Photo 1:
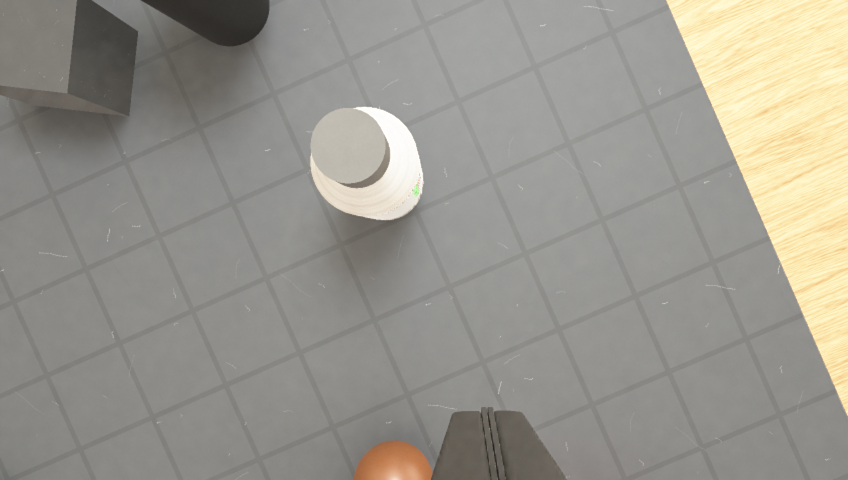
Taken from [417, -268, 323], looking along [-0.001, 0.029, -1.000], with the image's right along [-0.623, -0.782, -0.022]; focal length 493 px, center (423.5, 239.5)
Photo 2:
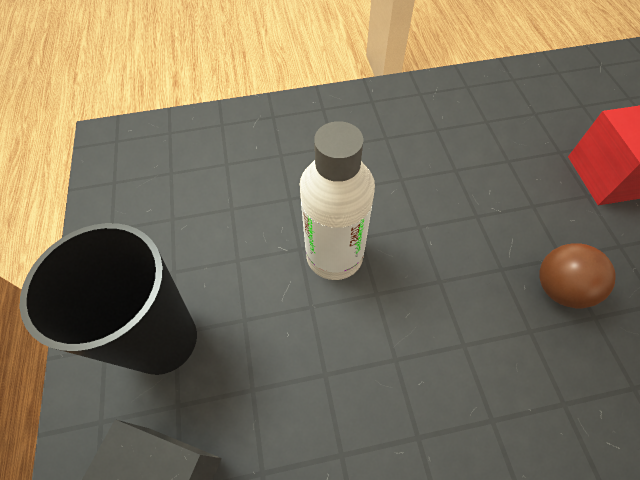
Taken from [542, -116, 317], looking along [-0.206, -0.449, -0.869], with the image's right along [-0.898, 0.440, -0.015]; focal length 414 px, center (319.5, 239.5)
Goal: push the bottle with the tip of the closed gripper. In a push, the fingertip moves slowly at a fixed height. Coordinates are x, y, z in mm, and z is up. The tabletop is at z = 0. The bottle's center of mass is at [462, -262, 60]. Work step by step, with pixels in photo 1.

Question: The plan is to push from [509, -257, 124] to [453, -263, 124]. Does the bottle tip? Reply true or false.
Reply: Center of mass: [374, 171]
Path: [273, 68] to [370, 166]
The push is 124 mm up, and the edge of the base is 25 mm past the center of mass.
Tipping takes table friction over about 0.2, and most tables have more.
Answer: true
